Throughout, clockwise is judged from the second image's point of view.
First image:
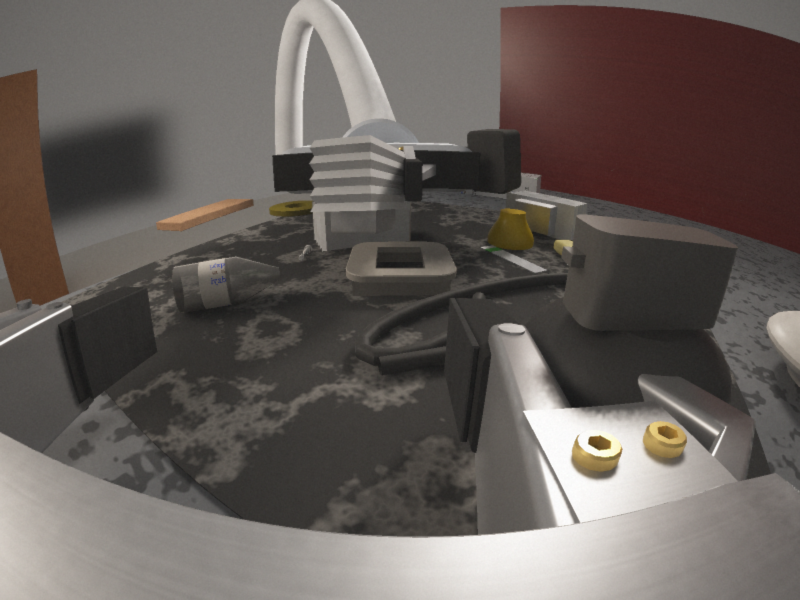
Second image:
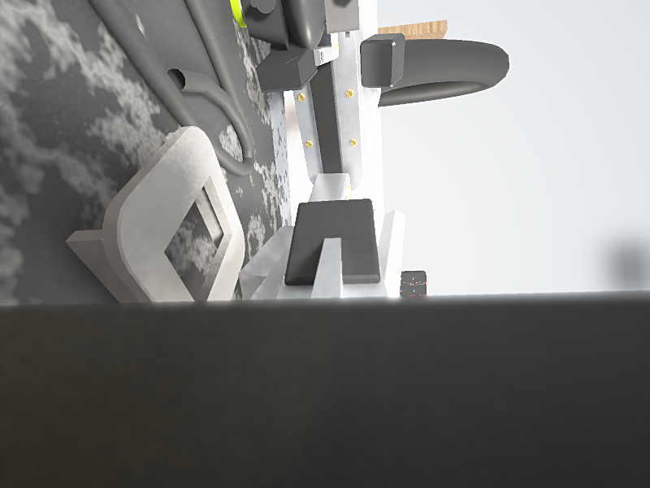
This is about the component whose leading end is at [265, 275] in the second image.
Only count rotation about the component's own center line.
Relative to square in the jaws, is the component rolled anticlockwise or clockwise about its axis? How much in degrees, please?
clockwise, 16°
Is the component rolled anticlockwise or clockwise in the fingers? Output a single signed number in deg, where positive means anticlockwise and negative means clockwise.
-16
